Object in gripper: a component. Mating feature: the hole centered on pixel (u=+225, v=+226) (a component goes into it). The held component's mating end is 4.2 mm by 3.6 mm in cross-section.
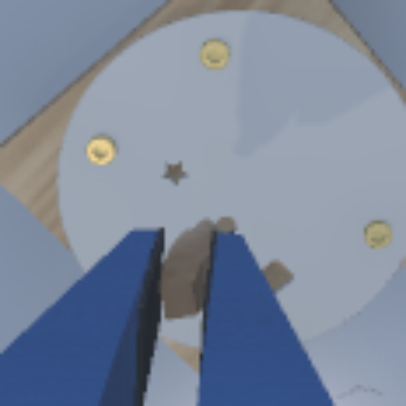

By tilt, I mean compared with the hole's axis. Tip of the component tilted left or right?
Right
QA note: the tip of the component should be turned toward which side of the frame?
Left
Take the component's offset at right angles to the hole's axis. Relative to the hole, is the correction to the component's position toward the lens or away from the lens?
Away from the lens
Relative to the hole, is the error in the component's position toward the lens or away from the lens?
Toward the lens
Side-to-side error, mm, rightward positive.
-3.6 mm
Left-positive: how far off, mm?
3.6 mm
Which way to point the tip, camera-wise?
Toward the camera.
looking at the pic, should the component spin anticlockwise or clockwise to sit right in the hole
anticlockwise
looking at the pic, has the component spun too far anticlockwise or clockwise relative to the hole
clockwise
